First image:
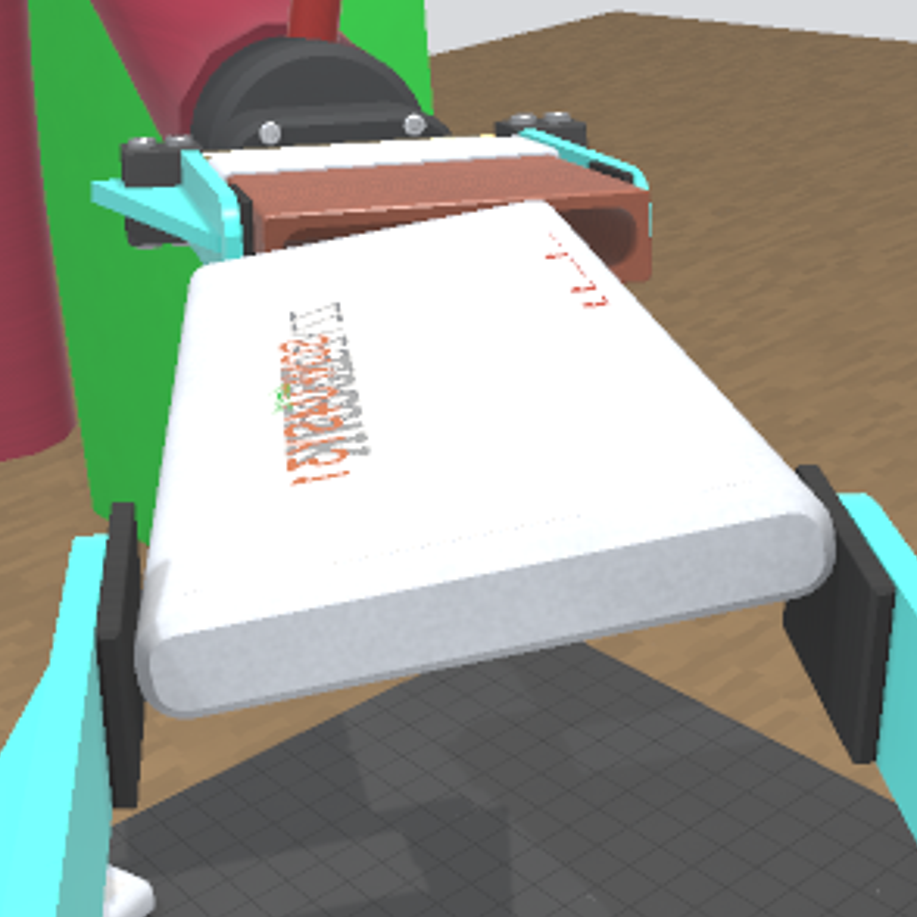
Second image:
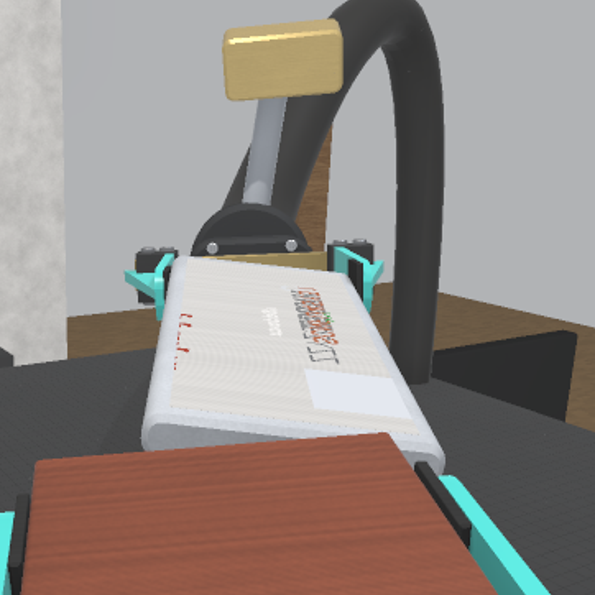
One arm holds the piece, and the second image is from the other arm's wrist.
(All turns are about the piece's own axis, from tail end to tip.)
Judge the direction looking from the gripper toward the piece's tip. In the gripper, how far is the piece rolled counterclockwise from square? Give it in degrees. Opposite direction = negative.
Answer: +9

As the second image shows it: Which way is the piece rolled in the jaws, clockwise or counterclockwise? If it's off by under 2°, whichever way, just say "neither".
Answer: Clockwise

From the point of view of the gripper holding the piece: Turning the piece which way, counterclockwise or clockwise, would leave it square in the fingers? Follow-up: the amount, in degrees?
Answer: 9° clockwise
